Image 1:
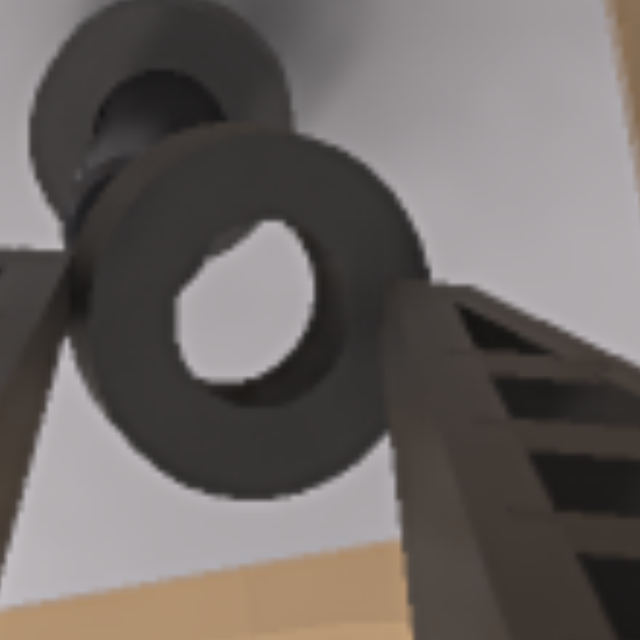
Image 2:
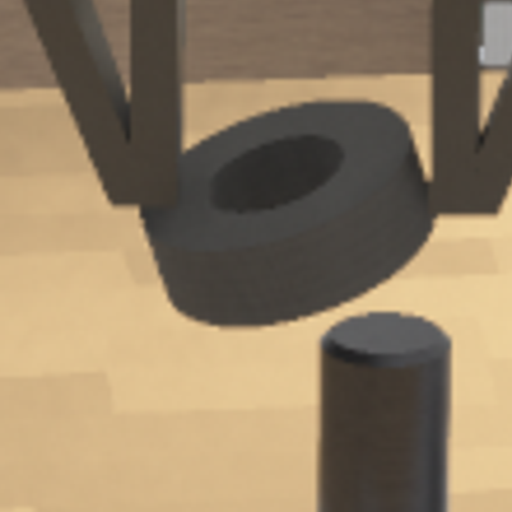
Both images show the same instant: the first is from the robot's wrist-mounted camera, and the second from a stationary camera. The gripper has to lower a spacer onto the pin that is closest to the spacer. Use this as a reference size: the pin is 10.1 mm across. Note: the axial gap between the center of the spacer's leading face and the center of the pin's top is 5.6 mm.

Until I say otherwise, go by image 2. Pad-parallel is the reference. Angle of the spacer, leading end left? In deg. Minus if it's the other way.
-17

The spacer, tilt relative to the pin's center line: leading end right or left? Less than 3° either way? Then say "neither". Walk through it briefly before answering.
Leading end at (302, 253)
10 mm back along its center line: (263, 141)
If it were straight, that would be at (303, 129)
The difference has a component of 39.7 px left
At about 13.31 px/mm, that's 39.7 / 13.31 = 3.0 mm
Its tail end leans asin(3.0 / 10) = 17° that way, so its leading end points right
So: Right

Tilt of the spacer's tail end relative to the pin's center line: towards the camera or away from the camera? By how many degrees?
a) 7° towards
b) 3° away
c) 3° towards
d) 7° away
a

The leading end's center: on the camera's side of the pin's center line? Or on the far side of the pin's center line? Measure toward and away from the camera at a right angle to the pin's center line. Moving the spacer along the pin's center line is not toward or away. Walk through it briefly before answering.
Image 2: leading end at (302, 253), pin at (385, 332)
Image 1: leading end at (231, 293), pin at (136, 232)
Let g be the gap along the axis, d the offset away from image 2's camera, and s the offset to the right in image 2
s ≈ -6.4 mm
In image 2 it looks 6.0 mm out along the axis: 0.93 g + 0.37 d = 6.0
In image 1 it looks 2.1 mm out along the axis: 0.28 g + 0.93 d + 0.23 s = 2.1
Solving: g = 5.6 mm, d = 2.2 mm
So: Far side

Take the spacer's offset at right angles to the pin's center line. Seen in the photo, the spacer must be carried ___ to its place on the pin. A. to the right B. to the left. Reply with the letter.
A
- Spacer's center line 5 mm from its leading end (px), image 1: (254, 307)
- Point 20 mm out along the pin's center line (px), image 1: (110, 333)
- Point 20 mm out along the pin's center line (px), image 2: (389, 84)
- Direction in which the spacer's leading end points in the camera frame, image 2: [0.35, 0.80, 0.49]
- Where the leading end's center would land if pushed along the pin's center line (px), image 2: (301, 321)
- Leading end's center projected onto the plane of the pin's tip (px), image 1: (233, 266)
